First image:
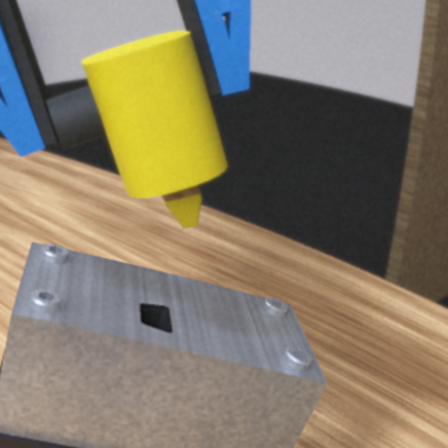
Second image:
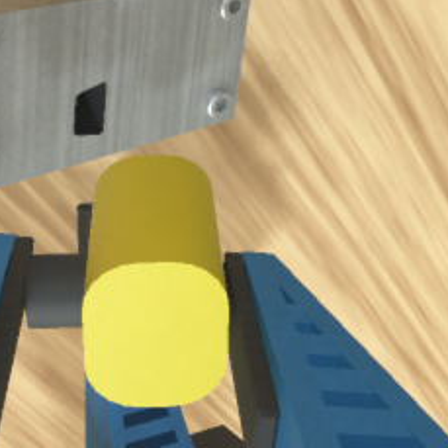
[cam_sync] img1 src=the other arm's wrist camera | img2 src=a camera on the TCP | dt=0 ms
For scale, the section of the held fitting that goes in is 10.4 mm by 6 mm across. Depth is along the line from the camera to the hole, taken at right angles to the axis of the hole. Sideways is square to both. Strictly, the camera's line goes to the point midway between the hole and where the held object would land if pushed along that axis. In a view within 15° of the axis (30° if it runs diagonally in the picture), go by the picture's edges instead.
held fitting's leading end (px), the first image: (188, 223)
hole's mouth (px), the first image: (155, 316)
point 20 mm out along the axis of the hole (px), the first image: (187, 223)
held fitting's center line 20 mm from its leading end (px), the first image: (156, 118)
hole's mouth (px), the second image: (89, 111)
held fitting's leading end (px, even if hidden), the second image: (152, 180)
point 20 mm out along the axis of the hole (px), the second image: (152, 170)
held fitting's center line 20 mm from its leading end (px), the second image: (154, 265)
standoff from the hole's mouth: 20.6 mm
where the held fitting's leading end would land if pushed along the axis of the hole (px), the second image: (88, 119)
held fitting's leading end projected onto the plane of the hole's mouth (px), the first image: (155, 320)

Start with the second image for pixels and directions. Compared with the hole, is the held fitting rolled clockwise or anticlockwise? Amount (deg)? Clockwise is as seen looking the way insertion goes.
5° anticlockwise

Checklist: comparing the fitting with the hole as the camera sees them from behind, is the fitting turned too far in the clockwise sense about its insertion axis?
No

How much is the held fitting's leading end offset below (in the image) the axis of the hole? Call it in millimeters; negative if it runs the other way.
1.1

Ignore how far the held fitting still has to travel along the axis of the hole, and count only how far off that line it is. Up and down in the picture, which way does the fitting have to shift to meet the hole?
Up

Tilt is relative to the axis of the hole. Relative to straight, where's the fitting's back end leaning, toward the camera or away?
It's leaning toward the camera.

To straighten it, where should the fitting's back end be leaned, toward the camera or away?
It should be leaned away from the camera.

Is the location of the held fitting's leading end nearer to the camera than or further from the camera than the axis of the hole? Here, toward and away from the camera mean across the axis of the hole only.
further

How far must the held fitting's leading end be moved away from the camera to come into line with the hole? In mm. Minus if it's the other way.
-1.1
